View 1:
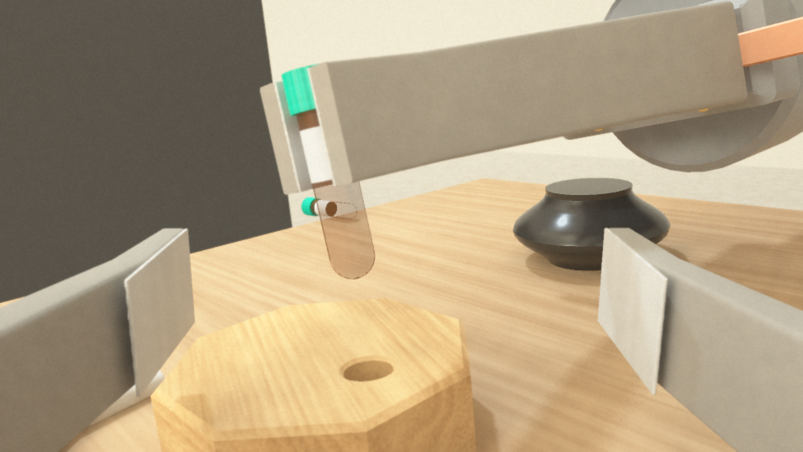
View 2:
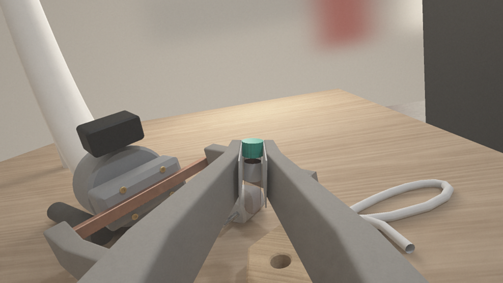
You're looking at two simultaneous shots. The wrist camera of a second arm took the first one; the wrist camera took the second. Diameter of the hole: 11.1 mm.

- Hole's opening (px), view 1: (368, 367)
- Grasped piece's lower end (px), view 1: (357, 278)
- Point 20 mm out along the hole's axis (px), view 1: (358, 280)
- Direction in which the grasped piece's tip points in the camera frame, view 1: [0.21, 0.97, 0.11]
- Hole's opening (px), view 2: (280, 260)
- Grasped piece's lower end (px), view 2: (252, 213)
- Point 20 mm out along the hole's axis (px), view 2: (274, 226)
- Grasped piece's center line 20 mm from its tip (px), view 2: (252, 177)
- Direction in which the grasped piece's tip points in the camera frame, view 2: [0.00, 0.97, 0.25]
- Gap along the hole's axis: 25 mm
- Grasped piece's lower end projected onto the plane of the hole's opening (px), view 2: (260, 253)
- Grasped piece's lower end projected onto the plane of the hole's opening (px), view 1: (370, 396)
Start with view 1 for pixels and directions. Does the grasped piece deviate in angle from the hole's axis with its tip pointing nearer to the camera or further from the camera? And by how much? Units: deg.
Nearer, 8 degrees
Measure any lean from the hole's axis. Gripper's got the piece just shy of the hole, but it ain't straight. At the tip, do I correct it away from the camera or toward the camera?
Away
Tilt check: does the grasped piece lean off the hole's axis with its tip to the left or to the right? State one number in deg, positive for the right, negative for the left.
+6
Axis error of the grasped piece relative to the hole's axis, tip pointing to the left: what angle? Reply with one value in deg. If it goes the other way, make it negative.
-6
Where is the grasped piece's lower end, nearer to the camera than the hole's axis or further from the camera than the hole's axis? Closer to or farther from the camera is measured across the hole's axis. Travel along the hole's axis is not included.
Nearer
